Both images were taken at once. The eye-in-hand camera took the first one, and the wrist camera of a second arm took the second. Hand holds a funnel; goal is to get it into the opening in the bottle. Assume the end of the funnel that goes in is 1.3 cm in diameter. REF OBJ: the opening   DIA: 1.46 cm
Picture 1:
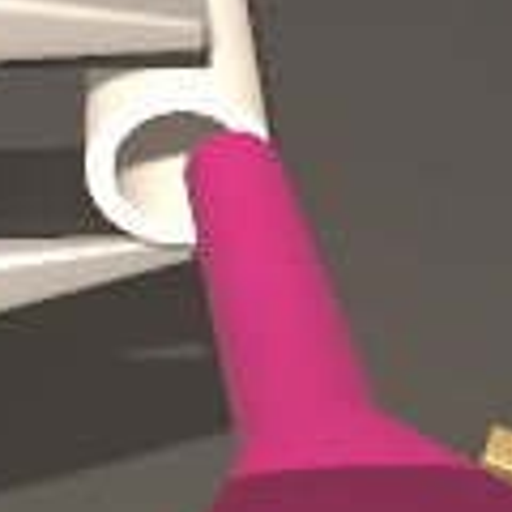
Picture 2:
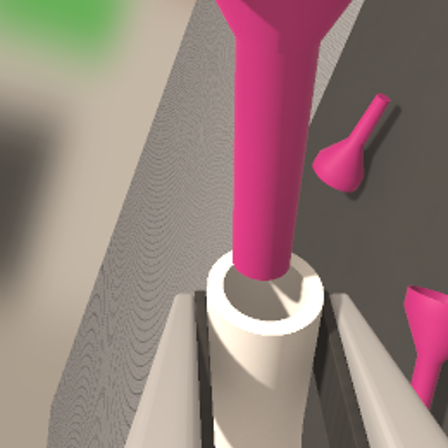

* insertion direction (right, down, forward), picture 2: [0.00, 0.86, 0.52]
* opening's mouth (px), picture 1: [179, 168]
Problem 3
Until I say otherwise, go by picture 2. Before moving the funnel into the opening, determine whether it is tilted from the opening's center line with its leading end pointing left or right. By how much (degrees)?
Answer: 1° right
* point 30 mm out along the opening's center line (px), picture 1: [194, 349]
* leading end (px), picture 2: [261, 260]
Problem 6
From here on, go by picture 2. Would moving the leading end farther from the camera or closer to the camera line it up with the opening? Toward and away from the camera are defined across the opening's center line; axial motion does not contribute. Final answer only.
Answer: closer
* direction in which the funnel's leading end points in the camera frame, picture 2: [0.00, 0.90, 0.43]
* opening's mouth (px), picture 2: [265, 286]
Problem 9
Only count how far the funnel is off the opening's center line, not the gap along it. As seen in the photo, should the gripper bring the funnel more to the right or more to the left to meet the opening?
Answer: It should bring it more to the right.
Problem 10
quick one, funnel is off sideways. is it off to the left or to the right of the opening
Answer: to the left
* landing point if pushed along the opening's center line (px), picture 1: [231, 167]
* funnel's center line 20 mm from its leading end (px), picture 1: [265, 285]
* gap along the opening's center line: 1 mm
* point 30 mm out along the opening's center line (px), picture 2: [279, 148]
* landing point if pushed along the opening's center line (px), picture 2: [260, 263]
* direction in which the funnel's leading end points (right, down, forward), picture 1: [-0.16, -0.51, 0.84]
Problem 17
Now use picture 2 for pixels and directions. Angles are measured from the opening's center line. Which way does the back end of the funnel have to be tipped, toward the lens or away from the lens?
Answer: Toward the lens
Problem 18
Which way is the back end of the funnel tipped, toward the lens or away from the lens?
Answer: Away from the lens
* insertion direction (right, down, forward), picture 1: [-0.06, -0.52, 0.85]
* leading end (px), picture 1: [231, 170]
